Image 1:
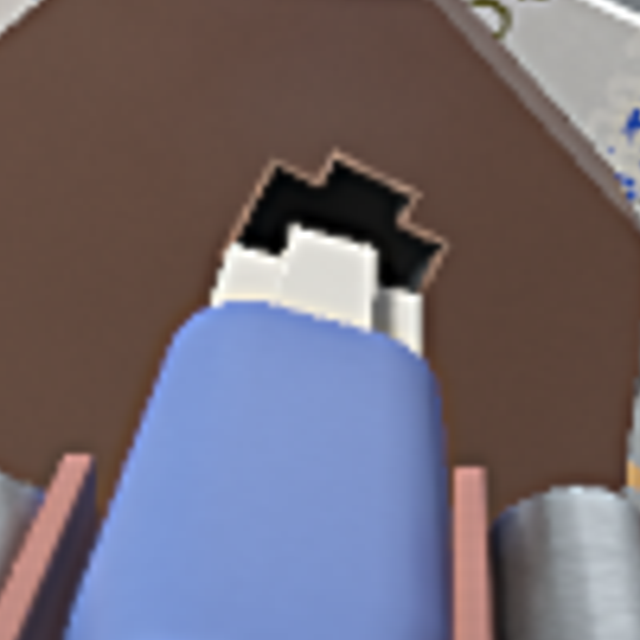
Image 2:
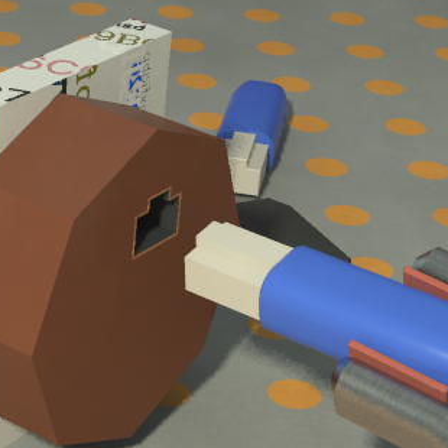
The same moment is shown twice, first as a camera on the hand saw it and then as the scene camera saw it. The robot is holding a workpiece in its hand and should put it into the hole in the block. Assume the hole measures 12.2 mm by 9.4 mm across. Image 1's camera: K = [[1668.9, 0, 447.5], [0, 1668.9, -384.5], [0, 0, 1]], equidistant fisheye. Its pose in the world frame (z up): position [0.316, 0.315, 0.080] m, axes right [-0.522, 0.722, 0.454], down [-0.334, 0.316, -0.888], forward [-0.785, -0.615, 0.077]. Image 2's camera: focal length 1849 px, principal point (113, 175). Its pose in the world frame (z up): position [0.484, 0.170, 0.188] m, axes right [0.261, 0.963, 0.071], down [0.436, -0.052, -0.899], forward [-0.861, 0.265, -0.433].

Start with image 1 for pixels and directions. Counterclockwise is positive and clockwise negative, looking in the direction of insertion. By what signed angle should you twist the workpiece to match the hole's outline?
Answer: -11°

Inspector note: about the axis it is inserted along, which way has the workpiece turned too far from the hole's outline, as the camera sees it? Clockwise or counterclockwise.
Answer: counterclockwise

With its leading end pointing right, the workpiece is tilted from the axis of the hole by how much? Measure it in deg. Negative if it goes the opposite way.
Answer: 0

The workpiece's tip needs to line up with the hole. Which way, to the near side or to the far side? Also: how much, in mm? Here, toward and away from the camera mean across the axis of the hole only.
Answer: 1 mm to the near side

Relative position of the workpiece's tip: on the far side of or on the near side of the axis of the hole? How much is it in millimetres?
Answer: 1 mm to the far side

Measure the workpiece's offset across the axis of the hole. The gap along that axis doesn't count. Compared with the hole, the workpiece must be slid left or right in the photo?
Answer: Right
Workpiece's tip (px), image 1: (309, 318)
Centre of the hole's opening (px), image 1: (334, 251)
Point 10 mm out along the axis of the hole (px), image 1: (328, 300)
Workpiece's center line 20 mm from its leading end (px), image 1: (290, 451)
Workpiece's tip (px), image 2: (204, 255)
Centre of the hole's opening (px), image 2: (156, 225)
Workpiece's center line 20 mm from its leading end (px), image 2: (308, 296)
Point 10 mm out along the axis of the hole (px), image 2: (206, 245)
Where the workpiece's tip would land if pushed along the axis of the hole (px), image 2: (154, 234)
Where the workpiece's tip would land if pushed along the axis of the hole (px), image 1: (317, 266)
